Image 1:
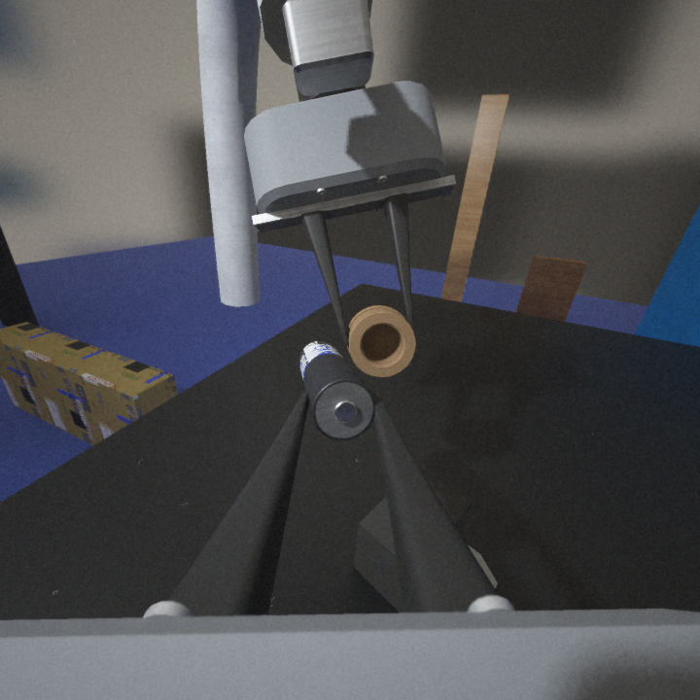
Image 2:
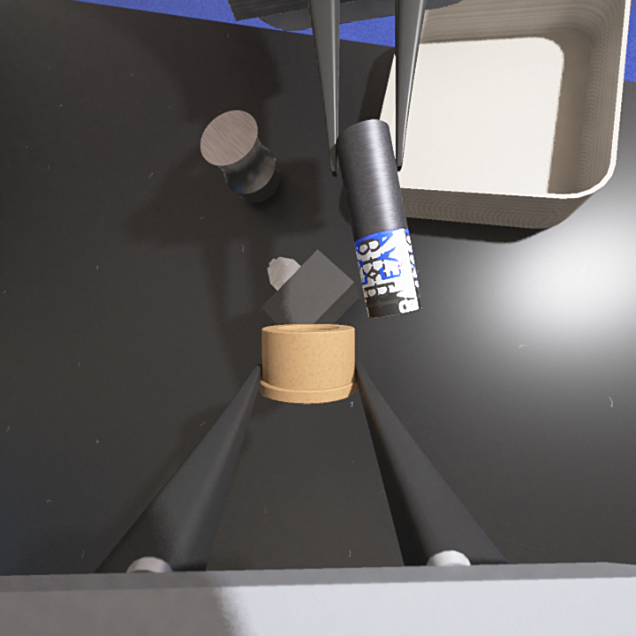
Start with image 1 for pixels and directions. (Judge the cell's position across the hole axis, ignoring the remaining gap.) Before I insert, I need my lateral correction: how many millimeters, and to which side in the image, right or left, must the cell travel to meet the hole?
33.7 mm, right
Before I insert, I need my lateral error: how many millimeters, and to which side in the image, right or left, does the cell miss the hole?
33.7 mm, left
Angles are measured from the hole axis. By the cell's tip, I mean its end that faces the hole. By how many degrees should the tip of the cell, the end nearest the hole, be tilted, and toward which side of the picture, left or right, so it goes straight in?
10.8° to the right
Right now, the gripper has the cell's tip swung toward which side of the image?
Left
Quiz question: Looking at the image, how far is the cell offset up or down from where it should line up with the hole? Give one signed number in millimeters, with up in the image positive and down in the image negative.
-6.9 mm
